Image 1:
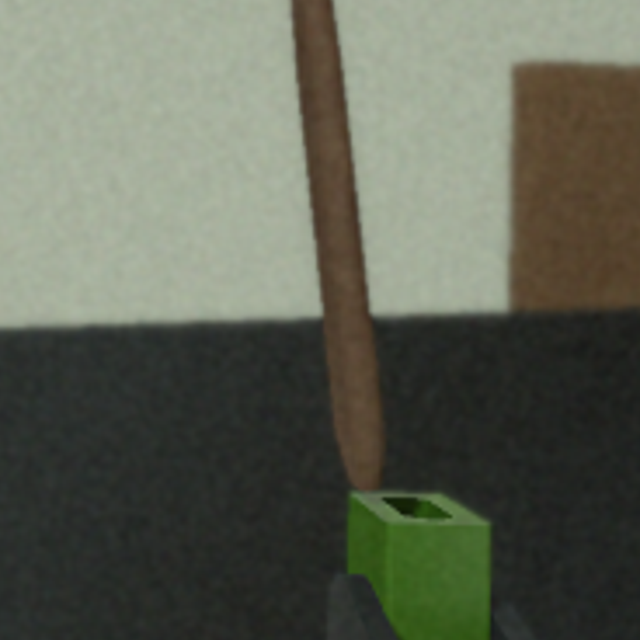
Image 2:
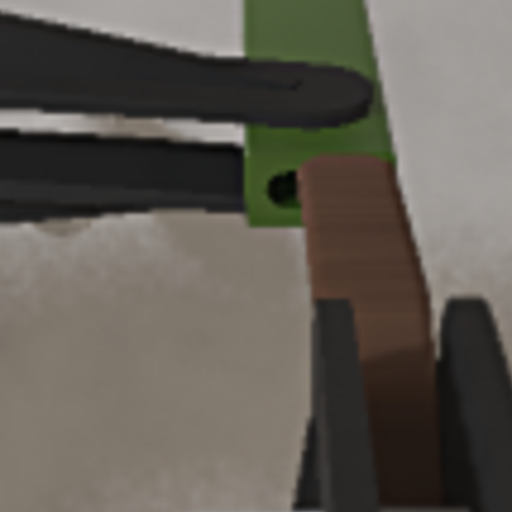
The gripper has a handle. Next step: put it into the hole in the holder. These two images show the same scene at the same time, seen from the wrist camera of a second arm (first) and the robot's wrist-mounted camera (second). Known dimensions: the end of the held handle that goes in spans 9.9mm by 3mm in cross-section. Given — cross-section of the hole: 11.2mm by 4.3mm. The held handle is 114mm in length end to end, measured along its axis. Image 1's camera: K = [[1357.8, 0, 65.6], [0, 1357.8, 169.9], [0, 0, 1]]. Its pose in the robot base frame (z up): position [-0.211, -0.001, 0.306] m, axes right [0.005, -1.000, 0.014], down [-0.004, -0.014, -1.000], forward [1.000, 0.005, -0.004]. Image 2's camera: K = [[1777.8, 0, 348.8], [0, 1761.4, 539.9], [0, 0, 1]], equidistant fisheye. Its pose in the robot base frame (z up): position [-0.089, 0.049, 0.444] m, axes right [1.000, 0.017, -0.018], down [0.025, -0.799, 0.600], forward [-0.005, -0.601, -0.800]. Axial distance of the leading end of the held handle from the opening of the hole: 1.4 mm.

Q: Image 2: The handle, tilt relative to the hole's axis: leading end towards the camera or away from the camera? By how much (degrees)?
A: away, 7°

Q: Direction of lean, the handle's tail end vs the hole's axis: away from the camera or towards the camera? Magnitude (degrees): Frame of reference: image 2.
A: towards, 7°

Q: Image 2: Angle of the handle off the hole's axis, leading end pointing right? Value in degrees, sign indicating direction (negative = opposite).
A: -1

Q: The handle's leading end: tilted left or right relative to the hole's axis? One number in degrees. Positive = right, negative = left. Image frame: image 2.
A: -1

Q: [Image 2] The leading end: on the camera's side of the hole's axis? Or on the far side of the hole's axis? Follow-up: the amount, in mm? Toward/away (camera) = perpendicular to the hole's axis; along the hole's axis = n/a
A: camera's side, 3.6 mm

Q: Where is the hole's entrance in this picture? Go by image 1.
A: [415, 507]

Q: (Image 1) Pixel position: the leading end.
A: [365, 485]

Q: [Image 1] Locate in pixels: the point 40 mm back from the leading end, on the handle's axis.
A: [315, 39]

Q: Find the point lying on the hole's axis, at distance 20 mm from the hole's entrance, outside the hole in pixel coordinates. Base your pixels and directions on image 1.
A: [417, 275]

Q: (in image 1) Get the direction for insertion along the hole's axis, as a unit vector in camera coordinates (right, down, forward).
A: [-0.02, 1.00, -0.07]

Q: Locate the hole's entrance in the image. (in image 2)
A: [320, 189]

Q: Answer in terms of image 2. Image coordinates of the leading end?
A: [344, 161]

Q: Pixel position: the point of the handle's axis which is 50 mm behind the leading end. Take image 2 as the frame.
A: [383, 365]

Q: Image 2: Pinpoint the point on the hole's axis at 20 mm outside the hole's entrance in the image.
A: [329, 282]

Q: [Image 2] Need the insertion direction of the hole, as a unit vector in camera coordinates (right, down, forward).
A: [-0.06, -0.61, 0.79]

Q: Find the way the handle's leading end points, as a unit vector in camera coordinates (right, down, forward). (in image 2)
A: [-0.06, -0.51, 0.86]

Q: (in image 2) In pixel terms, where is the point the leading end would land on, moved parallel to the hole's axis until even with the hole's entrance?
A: [343, 156]

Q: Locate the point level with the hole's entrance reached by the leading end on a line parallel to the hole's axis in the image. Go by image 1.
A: [365, 501]
